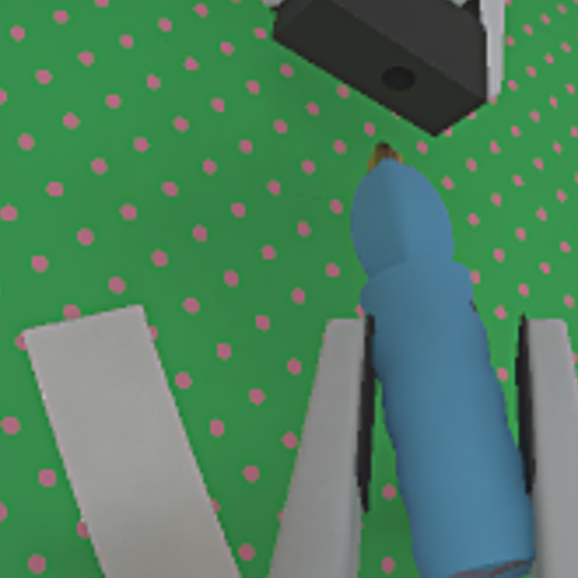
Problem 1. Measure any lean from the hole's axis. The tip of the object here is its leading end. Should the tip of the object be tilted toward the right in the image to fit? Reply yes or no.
yes
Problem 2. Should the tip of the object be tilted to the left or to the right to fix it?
The tip should be tilted to the right.
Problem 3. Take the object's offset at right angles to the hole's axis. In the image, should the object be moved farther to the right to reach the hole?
Yes
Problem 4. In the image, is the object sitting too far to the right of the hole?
No
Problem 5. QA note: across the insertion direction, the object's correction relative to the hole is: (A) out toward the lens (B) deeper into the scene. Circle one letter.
A
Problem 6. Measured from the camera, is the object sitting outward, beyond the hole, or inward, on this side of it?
Outward
